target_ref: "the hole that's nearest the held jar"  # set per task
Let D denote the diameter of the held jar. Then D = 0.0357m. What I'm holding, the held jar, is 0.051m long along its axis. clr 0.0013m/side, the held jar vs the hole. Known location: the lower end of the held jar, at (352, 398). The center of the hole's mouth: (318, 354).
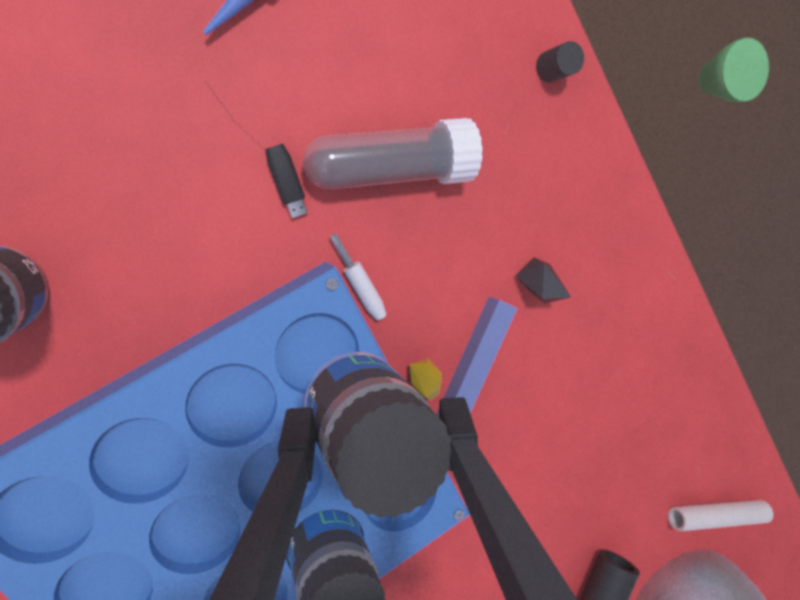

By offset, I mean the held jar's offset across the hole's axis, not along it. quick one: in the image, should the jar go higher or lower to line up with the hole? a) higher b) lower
a
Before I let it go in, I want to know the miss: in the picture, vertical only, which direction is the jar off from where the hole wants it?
Down
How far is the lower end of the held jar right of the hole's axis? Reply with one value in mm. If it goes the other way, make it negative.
3.6
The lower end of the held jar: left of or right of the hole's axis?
Right
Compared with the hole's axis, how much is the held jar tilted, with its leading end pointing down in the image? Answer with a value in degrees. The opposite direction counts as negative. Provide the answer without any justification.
0
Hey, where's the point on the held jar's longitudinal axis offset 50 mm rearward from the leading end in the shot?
(394, 459)
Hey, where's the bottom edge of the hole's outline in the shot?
(319, 395)
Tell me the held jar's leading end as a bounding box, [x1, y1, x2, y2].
[309, 356, 393, 439]
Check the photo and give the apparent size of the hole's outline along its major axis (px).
86 px
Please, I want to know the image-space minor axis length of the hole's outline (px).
80 px
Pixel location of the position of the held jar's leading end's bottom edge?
(353, 438)
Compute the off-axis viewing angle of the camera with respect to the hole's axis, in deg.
19°
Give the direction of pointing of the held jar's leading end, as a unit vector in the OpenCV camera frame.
[-0.31, -0.16, 0.94]
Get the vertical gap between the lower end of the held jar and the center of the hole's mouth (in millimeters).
50.6 mm
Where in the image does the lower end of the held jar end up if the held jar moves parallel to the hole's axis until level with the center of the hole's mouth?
(326, 359)
